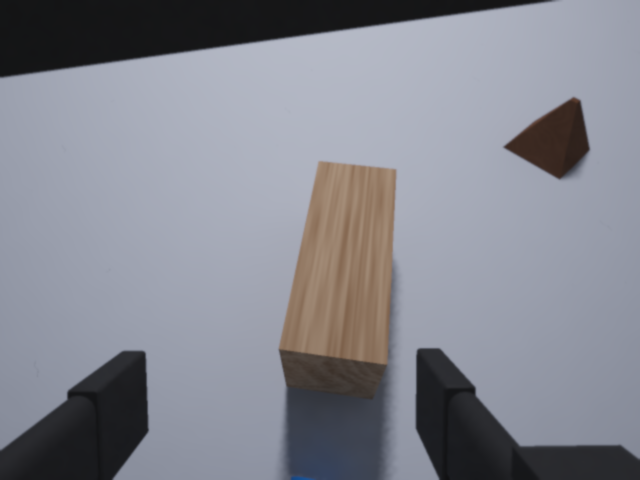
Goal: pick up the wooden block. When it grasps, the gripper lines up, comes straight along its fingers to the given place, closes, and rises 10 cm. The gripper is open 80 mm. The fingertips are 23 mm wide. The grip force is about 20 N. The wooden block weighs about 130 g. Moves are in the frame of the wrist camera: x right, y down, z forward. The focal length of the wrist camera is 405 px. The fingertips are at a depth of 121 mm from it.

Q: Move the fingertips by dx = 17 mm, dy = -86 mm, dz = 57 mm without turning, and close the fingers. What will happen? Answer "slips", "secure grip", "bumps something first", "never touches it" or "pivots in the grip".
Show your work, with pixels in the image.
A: Open fingertips: (242, 147) and (423, 147)
Their height above the table: 82 mm
Way in: clear.
Between the pads: nothing. They close 33 mm short of it.
Answer: never touches it

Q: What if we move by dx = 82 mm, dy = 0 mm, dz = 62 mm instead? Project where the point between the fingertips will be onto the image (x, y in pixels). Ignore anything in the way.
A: (477, 339)

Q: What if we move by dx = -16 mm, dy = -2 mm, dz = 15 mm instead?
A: (240, 367)

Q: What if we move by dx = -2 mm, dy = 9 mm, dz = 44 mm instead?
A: (287, 371)

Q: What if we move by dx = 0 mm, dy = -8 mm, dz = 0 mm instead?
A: (282, 362)

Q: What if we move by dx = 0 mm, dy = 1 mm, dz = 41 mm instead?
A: (291, 355)

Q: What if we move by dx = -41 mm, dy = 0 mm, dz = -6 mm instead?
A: (136, 398)

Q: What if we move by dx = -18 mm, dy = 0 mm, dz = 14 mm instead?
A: (233, 374)
